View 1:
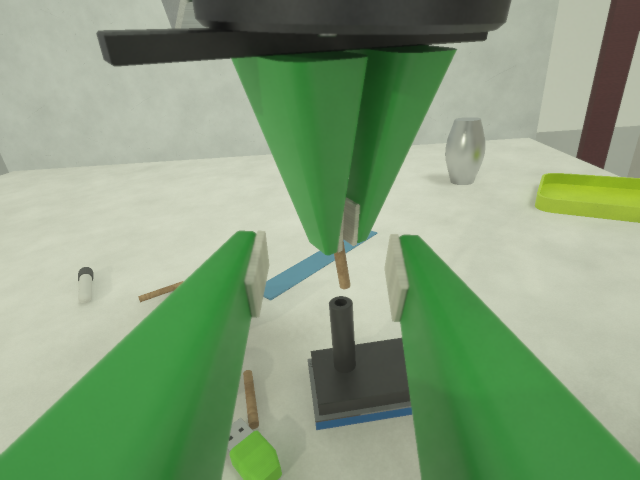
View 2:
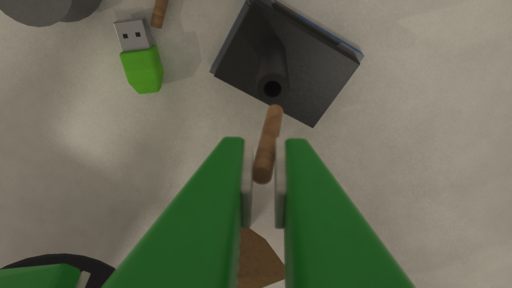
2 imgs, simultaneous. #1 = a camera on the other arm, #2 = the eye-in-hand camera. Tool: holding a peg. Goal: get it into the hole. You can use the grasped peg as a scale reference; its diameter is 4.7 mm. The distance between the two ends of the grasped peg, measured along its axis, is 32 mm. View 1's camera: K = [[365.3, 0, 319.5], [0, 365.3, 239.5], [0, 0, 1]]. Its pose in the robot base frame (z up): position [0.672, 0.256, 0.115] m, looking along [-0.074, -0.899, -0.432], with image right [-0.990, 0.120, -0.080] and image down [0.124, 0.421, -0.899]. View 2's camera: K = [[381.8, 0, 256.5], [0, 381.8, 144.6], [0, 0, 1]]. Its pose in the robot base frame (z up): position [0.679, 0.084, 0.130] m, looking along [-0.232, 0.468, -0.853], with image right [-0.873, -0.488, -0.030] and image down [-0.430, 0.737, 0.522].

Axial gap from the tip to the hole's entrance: 9.7 mm
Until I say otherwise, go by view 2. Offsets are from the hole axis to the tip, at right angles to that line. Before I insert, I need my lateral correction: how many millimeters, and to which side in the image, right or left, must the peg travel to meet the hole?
0.7 mm, left
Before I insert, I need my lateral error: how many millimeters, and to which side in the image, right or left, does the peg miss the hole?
0.7 mm, right
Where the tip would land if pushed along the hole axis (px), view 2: [274, 97]
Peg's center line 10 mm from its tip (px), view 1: [341, 266]
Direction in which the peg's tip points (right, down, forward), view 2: [0.14, -0.51, 0.85]
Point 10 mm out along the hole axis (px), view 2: [272, 103]
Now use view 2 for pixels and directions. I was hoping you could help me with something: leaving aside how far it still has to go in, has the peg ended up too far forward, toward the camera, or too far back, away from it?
back
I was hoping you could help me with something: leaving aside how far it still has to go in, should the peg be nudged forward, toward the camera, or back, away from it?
forward
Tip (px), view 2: [275, 111]
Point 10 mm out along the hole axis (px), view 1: [339, 283]
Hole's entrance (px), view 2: [272, 89]
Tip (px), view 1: [345, 285]
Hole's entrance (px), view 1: [340, 302]
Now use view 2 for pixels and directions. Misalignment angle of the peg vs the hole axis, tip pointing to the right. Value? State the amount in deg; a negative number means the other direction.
+6
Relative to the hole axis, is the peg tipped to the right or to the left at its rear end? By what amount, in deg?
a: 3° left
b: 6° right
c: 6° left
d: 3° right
c
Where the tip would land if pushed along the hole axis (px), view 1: [346, 304]
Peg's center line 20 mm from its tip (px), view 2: [267, 147]
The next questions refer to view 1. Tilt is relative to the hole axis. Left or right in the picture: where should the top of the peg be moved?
Right
